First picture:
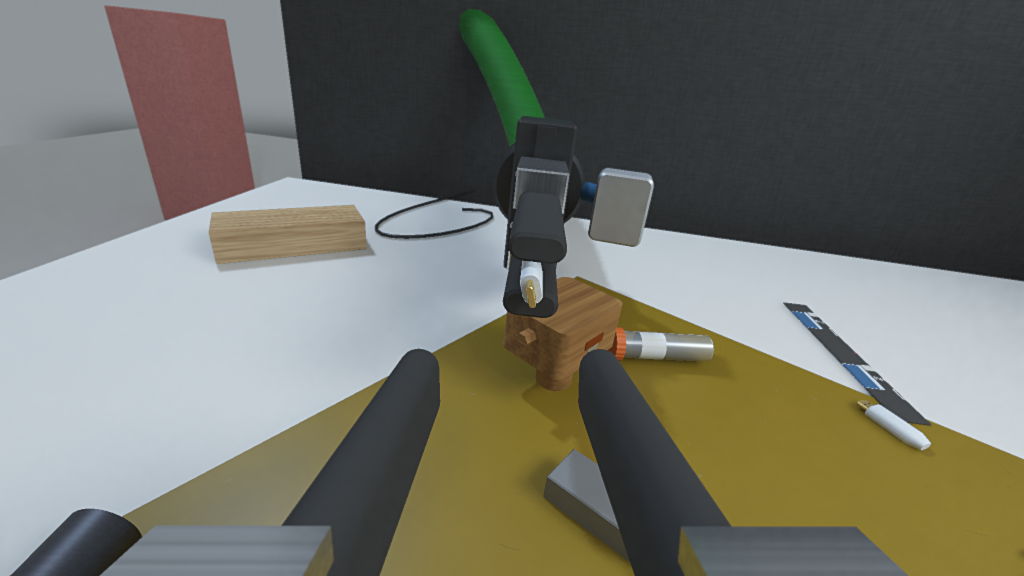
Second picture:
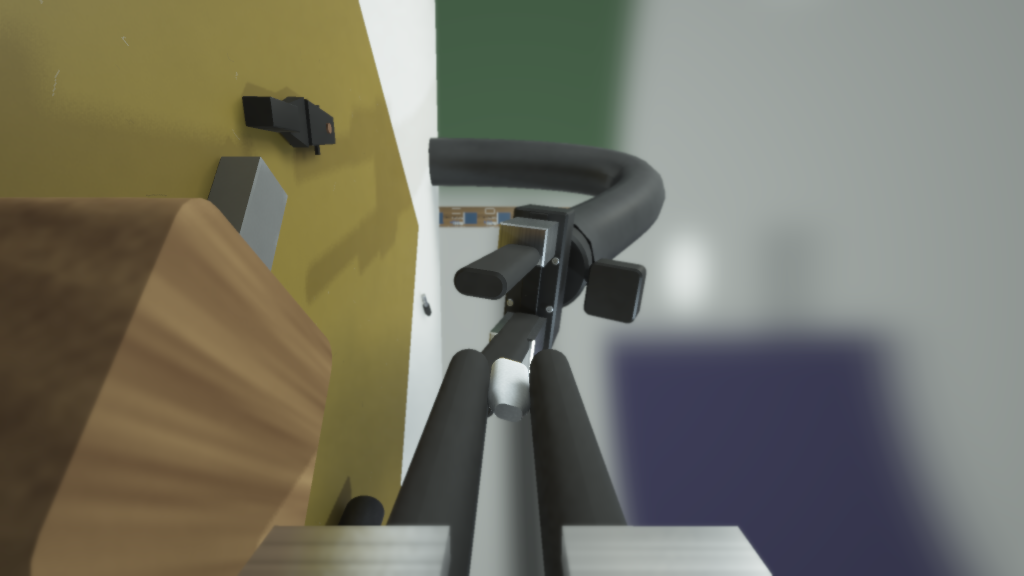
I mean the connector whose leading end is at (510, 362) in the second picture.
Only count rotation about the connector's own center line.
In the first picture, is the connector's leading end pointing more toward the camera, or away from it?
Toward
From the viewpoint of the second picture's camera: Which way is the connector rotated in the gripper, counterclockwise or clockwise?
Clockwise
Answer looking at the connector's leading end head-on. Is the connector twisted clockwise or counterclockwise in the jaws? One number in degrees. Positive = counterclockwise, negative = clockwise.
17
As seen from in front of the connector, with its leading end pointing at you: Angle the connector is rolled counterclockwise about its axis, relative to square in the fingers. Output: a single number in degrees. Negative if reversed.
17
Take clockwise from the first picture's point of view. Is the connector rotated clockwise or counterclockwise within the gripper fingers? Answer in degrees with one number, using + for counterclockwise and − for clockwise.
17
